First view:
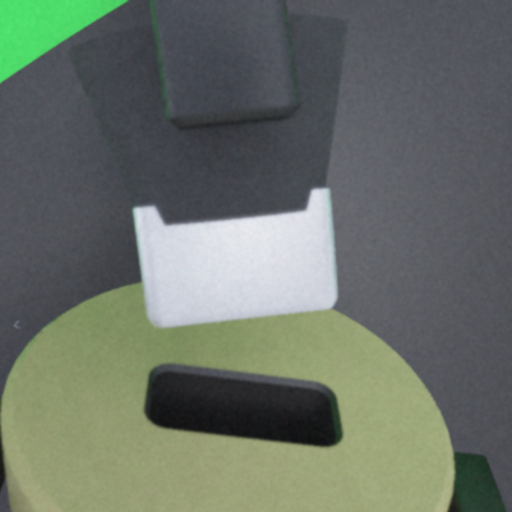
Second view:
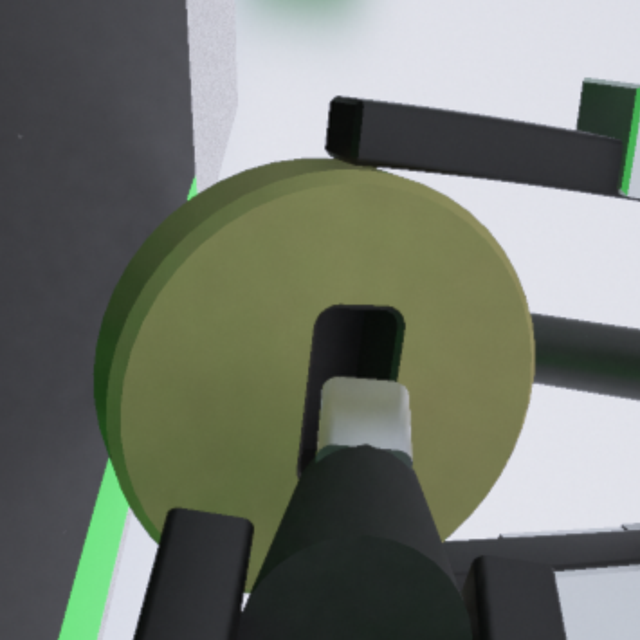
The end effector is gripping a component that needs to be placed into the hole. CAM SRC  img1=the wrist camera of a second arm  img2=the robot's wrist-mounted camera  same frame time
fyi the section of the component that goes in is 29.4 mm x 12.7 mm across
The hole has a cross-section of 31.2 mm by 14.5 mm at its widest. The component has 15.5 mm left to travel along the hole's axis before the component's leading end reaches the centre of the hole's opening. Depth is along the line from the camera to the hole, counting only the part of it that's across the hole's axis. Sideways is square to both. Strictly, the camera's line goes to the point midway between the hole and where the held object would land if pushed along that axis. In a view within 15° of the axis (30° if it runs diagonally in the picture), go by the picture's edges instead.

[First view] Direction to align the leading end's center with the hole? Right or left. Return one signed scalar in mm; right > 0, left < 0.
+3.9

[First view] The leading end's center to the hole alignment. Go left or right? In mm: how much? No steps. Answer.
3.9 mm right

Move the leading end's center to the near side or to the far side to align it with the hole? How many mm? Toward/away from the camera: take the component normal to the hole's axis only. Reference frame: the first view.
4.0 mm to the near side

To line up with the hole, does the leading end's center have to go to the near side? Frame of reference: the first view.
Yes

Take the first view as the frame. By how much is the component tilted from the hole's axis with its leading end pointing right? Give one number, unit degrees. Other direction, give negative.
+17

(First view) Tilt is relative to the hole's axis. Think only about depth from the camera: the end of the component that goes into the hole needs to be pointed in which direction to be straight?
Away from the camera

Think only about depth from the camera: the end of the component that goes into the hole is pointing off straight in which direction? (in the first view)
Toward the camera

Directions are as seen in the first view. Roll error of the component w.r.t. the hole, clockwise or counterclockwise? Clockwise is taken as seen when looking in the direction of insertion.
Counterclockwise

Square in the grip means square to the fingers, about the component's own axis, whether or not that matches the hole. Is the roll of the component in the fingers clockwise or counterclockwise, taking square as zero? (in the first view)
Counterclockwise

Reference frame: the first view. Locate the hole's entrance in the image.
[245, 403]

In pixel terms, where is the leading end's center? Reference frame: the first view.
[241, 309]

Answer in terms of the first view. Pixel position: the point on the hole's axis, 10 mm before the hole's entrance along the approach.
[256, 356]

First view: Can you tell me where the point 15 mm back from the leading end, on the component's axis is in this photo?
[231, 214]

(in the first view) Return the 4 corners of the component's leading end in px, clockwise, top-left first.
[153, 311], [317, 292], [336, 307], [152, 328]

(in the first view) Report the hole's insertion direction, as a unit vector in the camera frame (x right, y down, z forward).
[-0.07, 0.76, 0.65]

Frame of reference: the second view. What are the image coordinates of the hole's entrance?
[350, 399]

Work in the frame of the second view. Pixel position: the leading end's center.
[358, 455]

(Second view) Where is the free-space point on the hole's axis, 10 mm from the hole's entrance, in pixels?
[374, 422]

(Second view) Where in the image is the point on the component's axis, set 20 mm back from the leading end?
[355, 542]

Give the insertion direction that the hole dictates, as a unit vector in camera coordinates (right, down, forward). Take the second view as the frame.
[-0.28, -0.43, 0.86]

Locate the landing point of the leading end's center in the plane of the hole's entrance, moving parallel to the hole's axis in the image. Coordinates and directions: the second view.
[323, 418]

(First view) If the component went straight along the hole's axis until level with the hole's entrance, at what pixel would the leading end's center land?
[225, 383]

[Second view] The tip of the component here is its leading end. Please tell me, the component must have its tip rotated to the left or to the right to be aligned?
To the left.

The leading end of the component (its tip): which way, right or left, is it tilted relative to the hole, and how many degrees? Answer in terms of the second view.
Right, 24°
